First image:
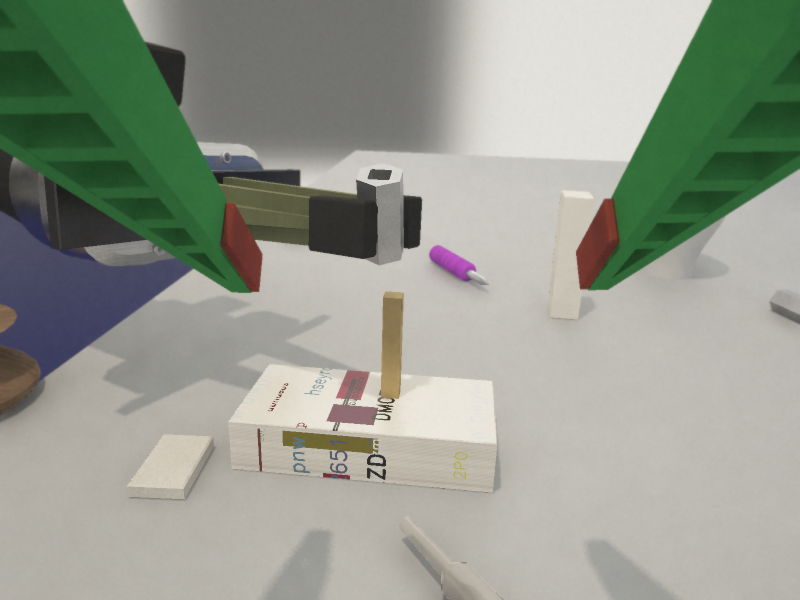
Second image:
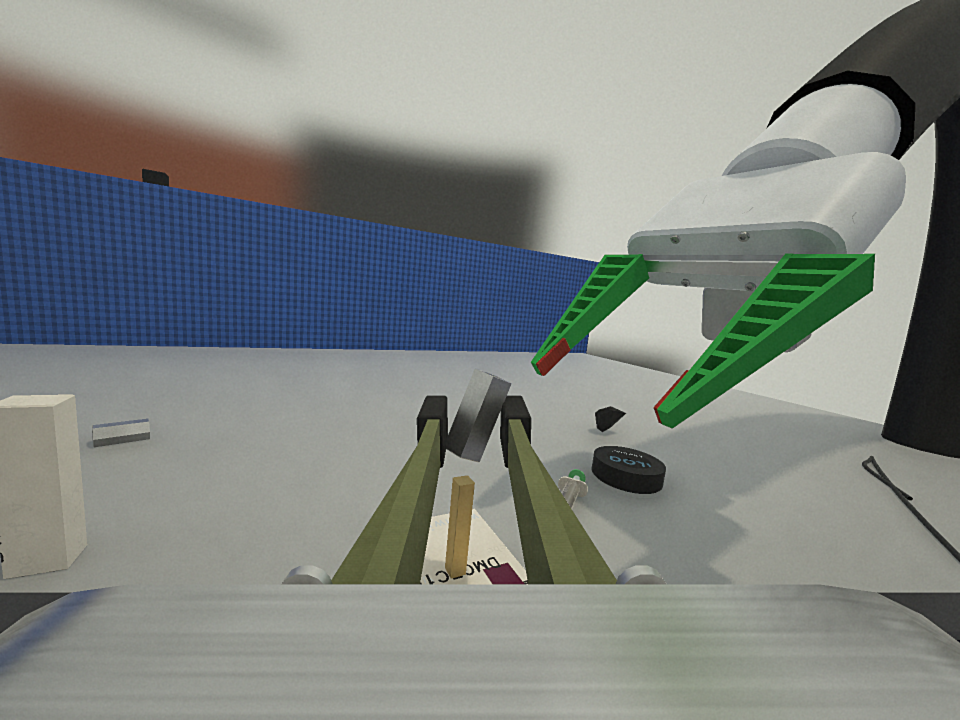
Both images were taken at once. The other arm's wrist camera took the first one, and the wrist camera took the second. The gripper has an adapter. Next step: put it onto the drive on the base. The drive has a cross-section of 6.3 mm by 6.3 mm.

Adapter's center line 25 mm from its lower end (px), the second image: x=489, y=385
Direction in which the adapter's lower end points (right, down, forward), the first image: [0.01, 0.79, 0.62]
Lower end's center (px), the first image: x=382, y=252
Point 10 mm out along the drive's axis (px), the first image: x=394, y=266
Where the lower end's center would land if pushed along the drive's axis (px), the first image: x=381, y=290
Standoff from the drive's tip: 13.1 mm
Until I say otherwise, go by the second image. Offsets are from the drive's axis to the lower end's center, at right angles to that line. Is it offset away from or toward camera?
Toward
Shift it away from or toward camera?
Away
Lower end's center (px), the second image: x=462, y=452
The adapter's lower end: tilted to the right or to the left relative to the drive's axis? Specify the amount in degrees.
Left, 16.7°
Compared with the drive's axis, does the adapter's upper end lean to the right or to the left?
Right
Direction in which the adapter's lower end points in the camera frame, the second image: [-0.37, 0.93, 0.01]
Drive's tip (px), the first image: x=393, y=294
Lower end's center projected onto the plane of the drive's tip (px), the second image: x=458, y=487
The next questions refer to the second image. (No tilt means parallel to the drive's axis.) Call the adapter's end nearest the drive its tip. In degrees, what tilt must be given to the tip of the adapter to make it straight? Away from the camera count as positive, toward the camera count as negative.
+8.3°
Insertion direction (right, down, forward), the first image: [-0.03, 0.94, 0.34]
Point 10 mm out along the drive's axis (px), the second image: x=466, y=454
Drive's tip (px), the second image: x=463, y=480
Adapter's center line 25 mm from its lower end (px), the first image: x=380, y=184
